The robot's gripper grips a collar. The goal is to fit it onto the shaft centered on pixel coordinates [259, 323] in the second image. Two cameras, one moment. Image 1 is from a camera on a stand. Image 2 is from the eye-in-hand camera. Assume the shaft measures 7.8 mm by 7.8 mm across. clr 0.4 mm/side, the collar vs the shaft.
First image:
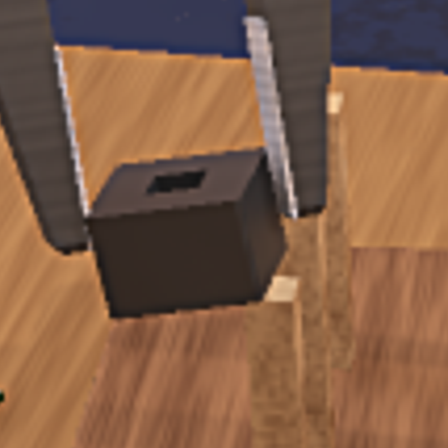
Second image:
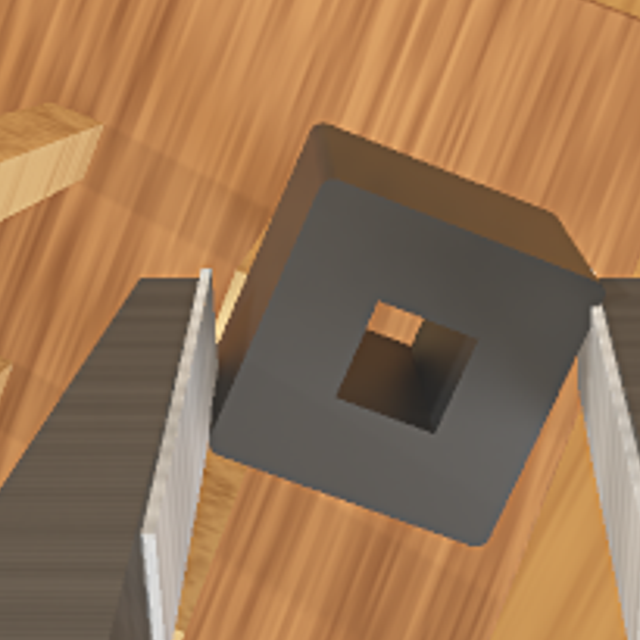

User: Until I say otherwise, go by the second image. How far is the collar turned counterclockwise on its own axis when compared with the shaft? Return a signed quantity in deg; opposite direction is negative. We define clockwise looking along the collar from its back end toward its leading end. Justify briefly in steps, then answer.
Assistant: Across its leading end, its midline runs from (262, 239) to (508, 333)
Matched to the shaft, that would run from (260, 244) to (509, 329)
So it's rolled about 2° clockwise
Answer: -2

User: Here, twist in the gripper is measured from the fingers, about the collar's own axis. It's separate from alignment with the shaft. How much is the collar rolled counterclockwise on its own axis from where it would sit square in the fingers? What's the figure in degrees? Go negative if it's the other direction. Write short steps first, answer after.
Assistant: Across its leading end, its midline runs from (262, 239) to (508, 333)
Square in the fingers, that would run from (251, 292) to (519, 282)
So it's rolled about 24° clockwise
Answer: -24

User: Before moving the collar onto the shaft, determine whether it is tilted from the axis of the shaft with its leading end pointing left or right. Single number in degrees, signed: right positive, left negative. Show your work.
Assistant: Leading end at (386, 287)
10 mm back along its center line: (398, 333)
If it were straight, that would be at (383, 312)
The difference has a component of 14.5 px right
At about 12.03 px/mm, that's 14.5 / 12.03 = 1.2 mm
Its back end leans asin(1.2 / 10) = 7° that way, so its leading end points left
Answer: -7

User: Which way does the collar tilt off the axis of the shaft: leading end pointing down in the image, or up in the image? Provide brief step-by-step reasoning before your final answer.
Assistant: Leading end at (386, 287)
10 mm back along its center line: (398, 333)
If it were straight, that would be at (383, 312)
The difference has a component of 21.5 px down in the image
At about 12.01 px/mm, that's 21.5 / 12.01 = 1.8 mm
Its back end leans asin(1.8 / 10) = 10° that way, so its leading end points up in the image
Answer: up

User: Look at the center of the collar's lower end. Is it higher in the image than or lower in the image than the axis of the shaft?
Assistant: higher

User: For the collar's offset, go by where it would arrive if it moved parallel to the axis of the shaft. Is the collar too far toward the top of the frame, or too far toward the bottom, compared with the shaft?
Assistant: Too far toward the top
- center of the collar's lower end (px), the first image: (200, 283)
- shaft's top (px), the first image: (271, 288)
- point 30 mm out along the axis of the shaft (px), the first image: (261, 115)
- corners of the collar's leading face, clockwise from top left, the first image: (141, 264), (290, 246), (263, 303), (108, 321)
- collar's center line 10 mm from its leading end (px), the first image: (186, 223)
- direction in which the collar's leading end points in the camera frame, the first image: [0.13, 0.87, 0.48]
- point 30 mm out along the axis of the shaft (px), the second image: (211, 419)
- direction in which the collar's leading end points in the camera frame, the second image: [-0.07, -0.18, 0.98]
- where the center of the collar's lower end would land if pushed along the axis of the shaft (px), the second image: (388, 276)
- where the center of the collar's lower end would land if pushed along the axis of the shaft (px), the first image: (203, 313)
